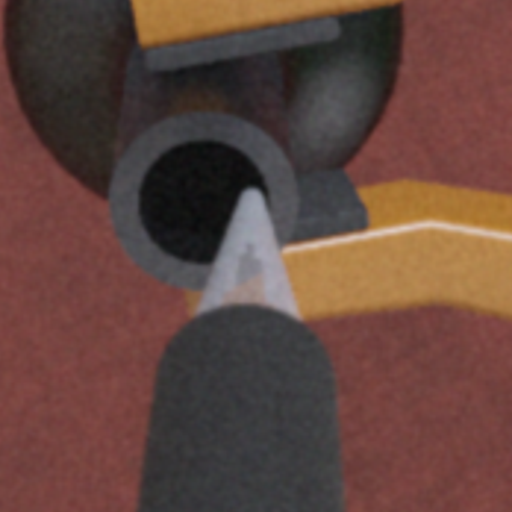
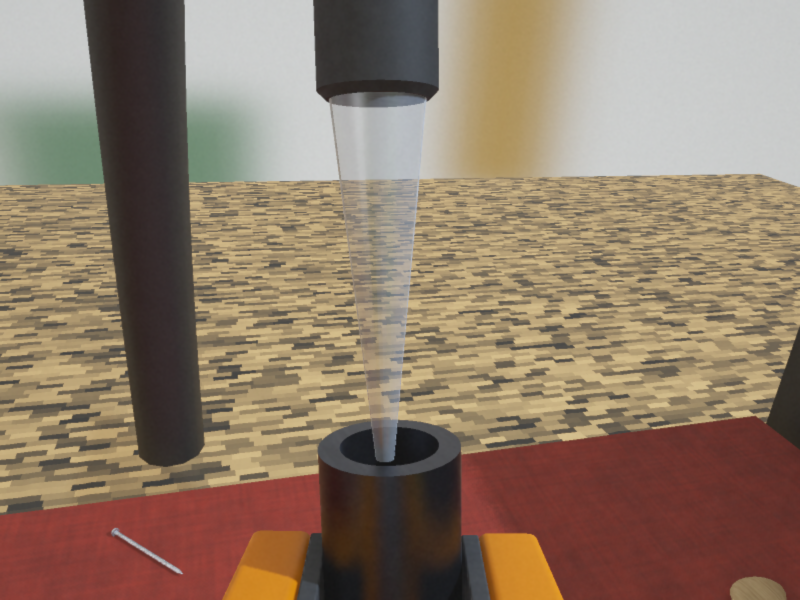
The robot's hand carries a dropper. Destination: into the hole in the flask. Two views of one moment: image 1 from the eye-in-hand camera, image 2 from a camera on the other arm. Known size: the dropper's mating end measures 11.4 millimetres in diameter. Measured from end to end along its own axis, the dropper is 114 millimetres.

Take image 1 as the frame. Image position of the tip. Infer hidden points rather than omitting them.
(251, 200)

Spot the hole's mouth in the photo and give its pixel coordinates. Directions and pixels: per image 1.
(203, 202)

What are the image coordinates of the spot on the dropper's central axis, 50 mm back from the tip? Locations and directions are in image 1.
(244, 415)

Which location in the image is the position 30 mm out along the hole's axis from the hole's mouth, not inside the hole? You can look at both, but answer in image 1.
(203, 317)

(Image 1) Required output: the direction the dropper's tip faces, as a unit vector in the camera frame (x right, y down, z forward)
[0.03, -0.26, 0.96]

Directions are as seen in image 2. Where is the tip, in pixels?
(385, 458)

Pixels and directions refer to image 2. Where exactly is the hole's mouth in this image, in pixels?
(389, 445)

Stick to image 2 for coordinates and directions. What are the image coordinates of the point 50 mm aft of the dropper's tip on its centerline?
(376, 45)

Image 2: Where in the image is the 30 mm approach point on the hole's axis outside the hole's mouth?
(383, 219)

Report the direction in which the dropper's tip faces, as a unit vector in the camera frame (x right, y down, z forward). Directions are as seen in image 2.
[0.02, 0.99, 0.15]

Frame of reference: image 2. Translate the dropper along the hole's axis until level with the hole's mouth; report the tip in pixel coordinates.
(385, 460)

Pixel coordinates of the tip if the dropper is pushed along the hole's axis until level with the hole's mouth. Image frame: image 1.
(251, 199)

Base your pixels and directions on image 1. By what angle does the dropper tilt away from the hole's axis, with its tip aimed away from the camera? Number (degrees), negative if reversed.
0

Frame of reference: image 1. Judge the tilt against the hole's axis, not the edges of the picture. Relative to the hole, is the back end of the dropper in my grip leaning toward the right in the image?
No
